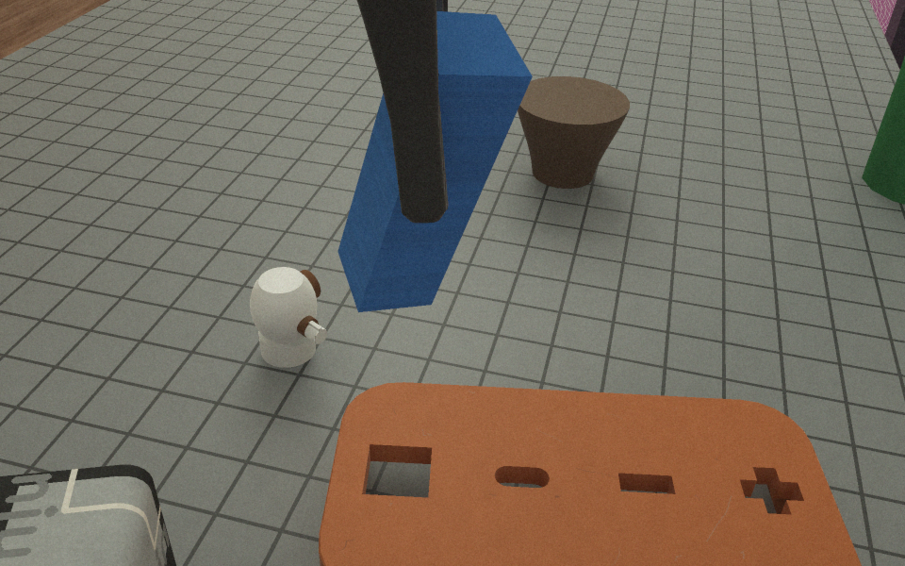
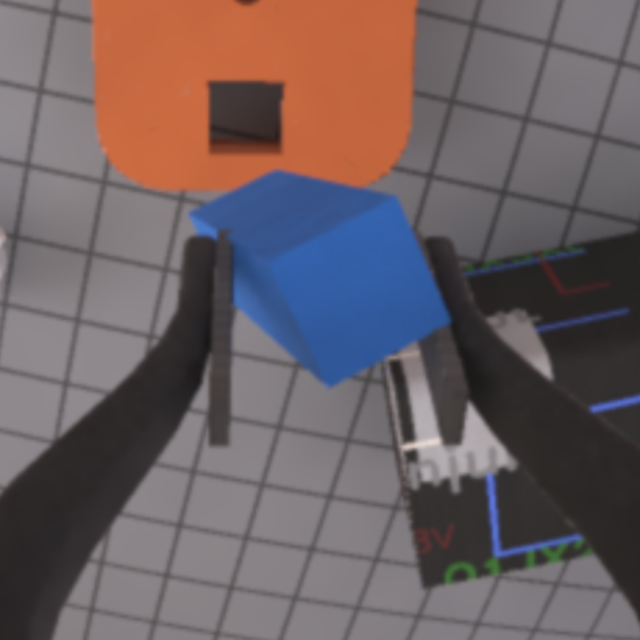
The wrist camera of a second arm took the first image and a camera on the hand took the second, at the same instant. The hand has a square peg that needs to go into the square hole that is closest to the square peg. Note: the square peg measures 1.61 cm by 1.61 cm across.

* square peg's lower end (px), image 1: (384, 278)
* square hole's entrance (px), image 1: (398, 470)
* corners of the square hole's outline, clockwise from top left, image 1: (369, 444), (432, 447), (428, 497), (362, 494)
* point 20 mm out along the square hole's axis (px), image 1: (397, 414)
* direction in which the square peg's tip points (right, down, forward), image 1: [-0.28, 0.62, 0.73]
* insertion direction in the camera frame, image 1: [-0.03, 0.80, 0.60]
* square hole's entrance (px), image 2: (246, 118)
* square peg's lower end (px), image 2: (253, 235)
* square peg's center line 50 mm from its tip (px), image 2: (340, 281)
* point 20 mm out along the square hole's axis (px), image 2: (246, 145)
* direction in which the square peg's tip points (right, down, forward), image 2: [-0.18, -0.05, 0.98]
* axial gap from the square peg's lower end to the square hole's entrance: 61.3 mm
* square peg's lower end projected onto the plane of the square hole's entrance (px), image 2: (251, 129)
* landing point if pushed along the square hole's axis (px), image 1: (387, 473)
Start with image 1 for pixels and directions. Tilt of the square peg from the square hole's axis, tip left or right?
left
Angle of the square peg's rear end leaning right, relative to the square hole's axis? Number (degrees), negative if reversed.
+14
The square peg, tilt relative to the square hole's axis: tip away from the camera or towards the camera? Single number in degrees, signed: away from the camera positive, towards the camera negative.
+13
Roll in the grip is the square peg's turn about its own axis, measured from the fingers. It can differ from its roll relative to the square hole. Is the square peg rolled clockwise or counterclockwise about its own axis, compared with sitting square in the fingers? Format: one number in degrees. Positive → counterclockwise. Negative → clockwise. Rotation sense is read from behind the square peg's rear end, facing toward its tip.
+26
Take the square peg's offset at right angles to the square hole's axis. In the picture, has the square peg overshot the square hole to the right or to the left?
It has overshot to the left.
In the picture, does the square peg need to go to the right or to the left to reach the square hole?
It needs to go to the right.
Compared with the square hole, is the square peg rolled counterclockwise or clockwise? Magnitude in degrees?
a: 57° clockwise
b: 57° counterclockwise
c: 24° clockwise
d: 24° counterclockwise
d
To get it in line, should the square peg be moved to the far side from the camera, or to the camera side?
To the far side from the camera, 0.9 mm.
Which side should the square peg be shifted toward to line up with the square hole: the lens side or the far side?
the far side
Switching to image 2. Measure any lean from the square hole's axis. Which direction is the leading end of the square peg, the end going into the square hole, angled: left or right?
left
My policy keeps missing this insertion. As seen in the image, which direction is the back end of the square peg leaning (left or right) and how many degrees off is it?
Right, 12 degrees
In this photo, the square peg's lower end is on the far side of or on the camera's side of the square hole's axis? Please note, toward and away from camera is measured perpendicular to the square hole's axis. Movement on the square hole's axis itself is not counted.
far side
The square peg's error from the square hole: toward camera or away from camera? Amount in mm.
Away from camera, 2.5 mm.
